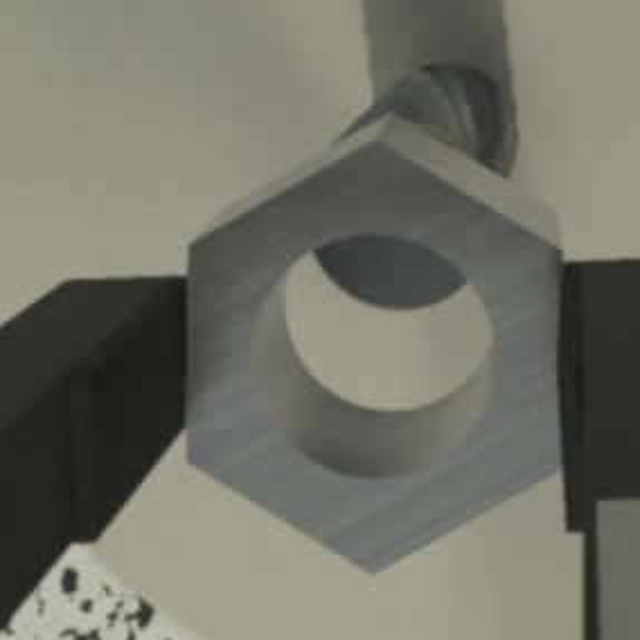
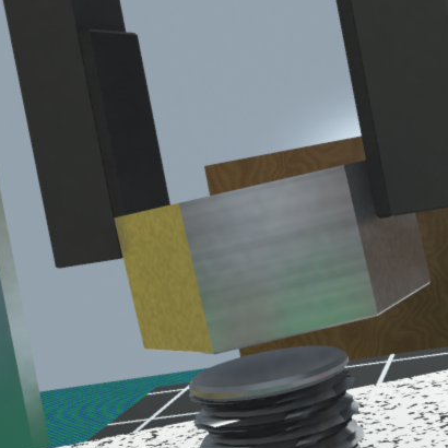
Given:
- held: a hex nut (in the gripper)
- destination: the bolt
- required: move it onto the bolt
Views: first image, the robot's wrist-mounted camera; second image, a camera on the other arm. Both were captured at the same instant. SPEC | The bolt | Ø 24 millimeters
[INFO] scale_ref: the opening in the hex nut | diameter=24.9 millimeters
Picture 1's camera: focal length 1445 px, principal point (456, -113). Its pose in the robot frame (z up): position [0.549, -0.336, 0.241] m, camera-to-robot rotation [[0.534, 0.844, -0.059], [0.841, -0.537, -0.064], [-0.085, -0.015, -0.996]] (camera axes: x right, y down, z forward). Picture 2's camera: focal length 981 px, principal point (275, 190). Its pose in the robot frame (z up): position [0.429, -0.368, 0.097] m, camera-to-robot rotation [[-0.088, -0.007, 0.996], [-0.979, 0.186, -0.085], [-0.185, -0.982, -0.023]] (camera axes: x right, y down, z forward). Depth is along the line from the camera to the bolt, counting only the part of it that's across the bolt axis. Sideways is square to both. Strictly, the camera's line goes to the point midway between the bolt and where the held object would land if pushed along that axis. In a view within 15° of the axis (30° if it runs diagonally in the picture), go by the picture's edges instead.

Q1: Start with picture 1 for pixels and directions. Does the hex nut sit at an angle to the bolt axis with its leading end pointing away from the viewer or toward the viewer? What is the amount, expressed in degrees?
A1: away, 1°
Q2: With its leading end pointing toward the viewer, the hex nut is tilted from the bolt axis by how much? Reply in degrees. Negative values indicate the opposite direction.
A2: -1
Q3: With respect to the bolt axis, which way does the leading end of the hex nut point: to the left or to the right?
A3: left
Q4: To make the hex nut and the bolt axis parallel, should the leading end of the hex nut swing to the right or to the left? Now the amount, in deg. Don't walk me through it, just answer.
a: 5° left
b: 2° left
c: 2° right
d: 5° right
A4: c
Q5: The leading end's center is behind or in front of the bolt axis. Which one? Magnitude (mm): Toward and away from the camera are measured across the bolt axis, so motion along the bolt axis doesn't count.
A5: behind, 8 mm
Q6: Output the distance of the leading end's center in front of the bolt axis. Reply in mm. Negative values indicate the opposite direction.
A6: -8
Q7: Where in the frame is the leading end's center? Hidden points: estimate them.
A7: (391, 303)
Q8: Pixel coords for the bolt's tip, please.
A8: (397, 216)
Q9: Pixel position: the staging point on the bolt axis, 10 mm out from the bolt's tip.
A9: (386, 235)
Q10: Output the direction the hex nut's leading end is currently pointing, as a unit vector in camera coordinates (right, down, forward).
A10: [0.04, 0.02, 1.00]
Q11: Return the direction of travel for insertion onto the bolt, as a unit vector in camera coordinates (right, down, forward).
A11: [0.09, 0.02, 1.00]
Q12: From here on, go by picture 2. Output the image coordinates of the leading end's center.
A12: (288, 316)
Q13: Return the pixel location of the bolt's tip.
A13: (267, 365)
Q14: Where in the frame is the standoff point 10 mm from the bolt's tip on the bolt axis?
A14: (254, 296)
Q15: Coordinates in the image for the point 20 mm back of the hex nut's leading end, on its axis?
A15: (259, 187)
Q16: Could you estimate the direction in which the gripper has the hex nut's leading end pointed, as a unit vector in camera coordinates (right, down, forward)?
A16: [0.22, 0.97, 0.01]
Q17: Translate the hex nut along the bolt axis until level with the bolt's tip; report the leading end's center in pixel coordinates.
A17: (295, 349)
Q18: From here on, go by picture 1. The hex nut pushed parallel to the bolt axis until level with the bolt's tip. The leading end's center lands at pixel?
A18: (396, 291)
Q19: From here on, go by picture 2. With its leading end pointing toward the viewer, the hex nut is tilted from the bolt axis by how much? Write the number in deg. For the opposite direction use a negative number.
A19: 1
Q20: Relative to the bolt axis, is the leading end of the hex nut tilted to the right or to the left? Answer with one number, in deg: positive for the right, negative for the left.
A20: 2
